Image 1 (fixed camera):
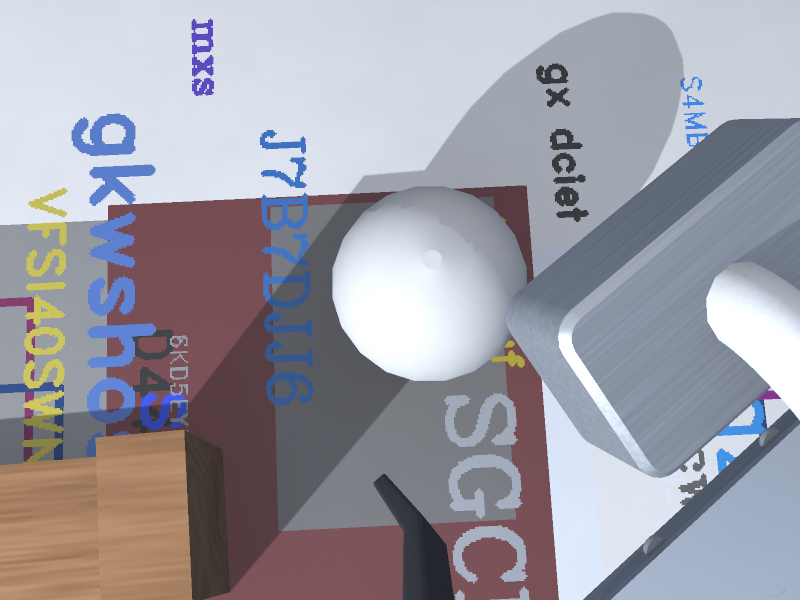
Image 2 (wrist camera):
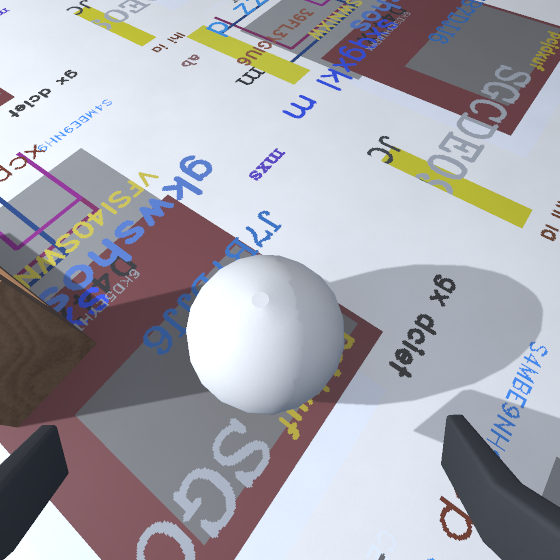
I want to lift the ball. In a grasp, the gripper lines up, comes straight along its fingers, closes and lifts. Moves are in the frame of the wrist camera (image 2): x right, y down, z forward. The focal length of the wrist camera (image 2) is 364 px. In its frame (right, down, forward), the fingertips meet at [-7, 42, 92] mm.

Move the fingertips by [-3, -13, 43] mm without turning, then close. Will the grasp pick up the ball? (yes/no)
yes

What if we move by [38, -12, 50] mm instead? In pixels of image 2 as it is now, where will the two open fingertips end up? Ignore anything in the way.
[236, 359] and [484, 352]

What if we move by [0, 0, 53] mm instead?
[142, 388] and [383, 381]

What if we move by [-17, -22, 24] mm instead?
[55, 346] and [355, 337]

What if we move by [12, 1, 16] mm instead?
[135, 428] and [460, 420]

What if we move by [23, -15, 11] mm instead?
[165, 378] and [505, 369]

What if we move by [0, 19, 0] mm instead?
[63, 526] and [443, 519]

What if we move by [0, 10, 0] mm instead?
[63, 491] and [443, 483]
